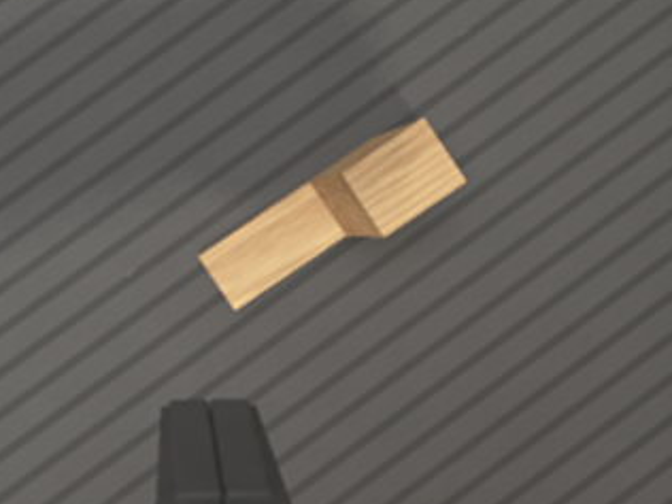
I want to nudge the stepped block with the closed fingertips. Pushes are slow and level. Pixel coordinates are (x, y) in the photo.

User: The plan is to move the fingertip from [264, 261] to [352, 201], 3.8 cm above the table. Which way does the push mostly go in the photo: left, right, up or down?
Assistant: right

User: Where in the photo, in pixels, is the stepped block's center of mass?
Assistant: [354, 196]

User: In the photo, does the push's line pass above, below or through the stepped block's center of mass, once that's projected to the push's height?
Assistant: Through it

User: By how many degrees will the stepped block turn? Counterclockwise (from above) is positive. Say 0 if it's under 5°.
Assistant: 0
